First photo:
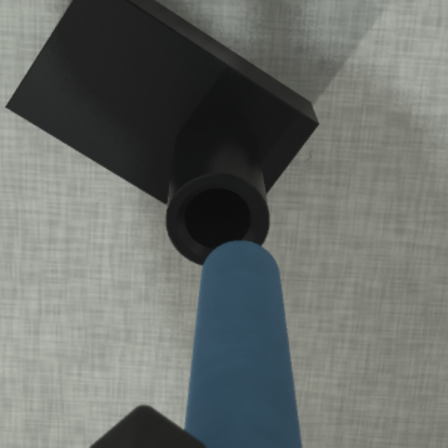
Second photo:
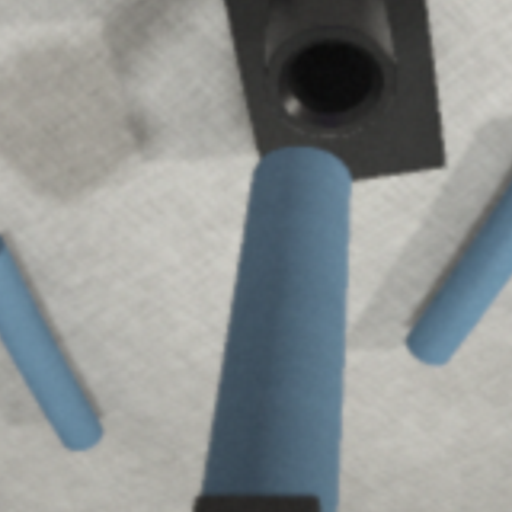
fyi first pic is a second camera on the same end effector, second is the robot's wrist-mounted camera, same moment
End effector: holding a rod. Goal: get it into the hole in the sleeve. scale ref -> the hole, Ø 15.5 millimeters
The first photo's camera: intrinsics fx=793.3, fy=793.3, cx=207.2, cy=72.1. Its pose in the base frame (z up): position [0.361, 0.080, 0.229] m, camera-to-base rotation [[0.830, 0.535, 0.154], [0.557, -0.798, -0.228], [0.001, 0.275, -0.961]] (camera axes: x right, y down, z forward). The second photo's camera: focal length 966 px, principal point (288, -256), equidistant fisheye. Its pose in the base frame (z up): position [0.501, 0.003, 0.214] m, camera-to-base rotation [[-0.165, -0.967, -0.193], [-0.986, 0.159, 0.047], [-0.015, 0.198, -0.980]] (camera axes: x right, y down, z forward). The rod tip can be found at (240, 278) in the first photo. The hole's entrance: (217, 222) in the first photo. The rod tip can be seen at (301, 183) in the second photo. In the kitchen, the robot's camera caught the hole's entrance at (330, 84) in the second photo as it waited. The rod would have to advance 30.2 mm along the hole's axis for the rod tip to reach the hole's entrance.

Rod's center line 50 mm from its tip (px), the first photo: (242, 439)
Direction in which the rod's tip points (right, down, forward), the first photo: [0.04, -0.16, 0.99]
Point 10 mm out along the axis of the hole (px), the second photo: (332, 114)
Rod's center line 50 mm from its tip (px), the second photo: (273, 464)
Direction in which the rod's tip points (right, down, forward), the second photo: [0.07, -0.30, 0.95]
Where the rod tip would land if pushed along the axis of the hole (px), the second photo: (301, 81)
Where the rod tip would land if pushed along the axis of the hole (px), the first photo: (235, 208)

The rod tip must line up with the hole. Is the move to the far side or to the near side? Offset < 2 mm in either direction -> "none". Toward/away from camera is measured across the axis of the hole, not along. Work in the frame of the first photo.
Far side

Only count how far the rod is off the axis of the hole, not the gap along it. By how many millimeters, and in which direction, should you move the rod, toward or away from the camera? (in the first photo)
3.2 mm away from the camera

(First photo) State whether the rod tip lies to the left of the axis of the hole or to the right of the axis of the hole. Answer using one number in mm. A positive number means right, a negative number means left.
+4.1

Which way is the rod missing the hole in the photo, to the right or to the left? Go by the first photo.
It's missing it to the right.

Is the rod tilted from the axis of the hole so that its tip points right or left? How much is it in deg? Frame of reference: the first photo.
Right, 1.8°

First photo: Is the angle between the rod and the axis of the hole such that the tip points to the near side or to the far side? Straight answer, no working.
Far side

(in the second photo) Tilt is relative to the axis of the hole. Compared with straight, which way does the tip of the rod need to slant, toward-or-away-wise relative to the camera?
Away from the camera

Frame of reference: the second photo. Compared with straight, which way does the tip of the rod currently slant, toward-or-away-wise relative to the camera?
Toward the camera
